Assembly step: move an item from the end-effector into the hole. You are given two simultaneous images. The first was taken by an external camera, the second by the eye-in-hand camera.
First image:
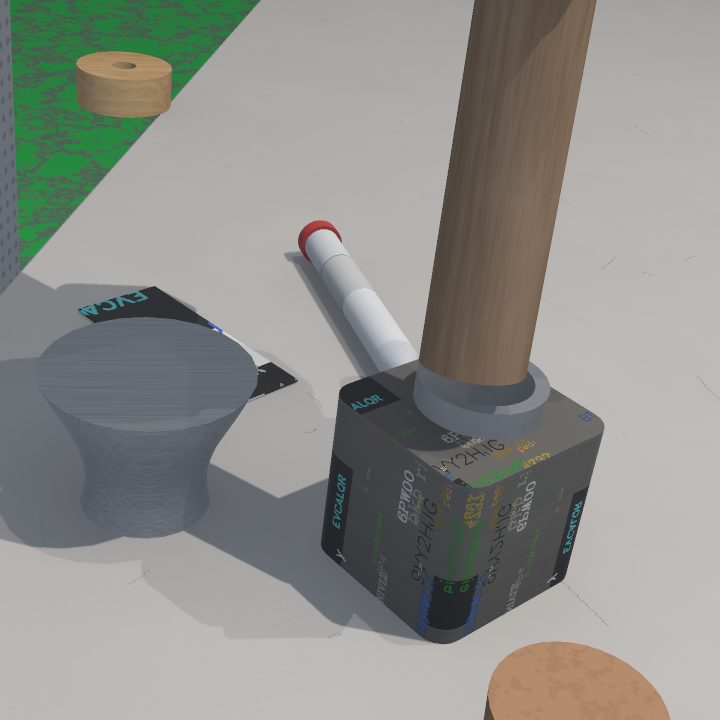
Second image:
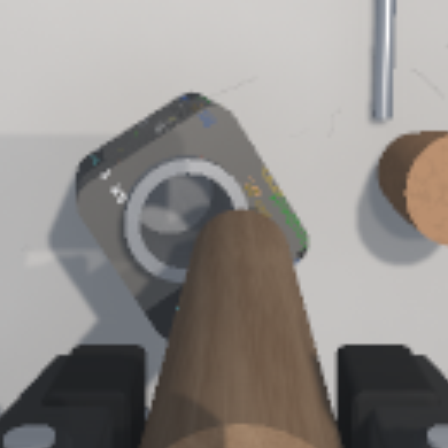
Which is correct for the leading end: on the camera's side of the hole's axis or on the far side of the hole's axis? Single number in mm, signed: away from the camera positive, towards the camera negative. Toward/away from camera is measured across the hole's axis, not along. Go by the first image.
-13.3
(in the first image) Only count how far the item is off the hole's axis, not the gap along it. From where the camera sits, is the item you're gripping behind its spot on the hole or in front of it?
In front
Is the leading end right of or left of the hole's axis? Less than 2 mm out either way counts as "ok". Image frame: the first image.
left
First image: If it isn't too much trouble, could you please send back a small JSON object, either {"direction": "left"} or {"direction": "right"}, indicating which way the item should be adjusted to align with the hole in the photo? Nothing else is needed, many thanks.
{"direction": "right"}
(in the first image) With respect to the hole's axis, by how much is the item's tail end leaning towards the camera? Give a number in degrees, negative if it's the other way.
-11.7
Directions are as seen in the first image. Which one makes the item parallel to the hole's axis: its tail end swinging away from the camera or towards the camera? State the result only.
towards
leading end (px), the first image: (472, 366)
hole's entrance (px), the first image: (483, 377)
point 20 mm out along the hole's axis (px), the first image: (498, 301)
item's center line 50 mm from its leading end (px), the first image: (511, 138)
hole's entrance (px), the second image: (187, 221)
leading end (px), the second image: (241, 258)
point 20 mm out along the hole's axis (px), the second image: (199, 241)
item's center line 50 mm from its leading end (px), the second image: (241, 322)
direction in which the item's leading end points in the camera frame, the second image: [0.00, 0.00, 1.00]
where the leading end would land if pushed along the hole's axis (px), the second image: (233, 247)
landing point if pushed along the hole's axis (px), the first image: (465, 404)
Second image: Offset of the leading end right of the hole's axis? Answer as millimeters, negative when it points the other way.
+11.6
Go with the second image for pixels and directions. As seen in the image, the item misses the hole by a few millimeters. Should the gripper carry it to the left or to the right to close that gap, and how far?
To the left, 11.6 mm
